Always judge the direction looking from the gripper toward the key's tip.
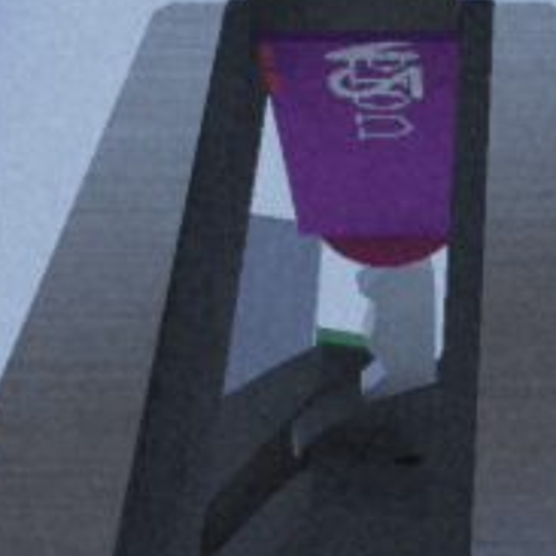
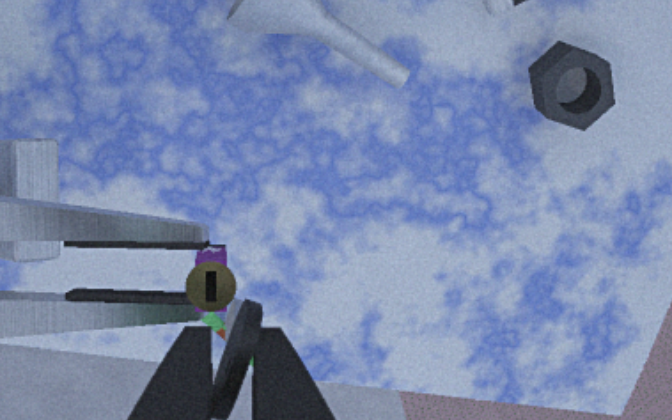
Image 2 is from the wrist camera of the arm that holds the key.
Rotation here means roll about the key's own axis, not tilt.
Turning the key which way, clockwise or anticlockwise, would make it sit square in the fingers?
Anticlockwise
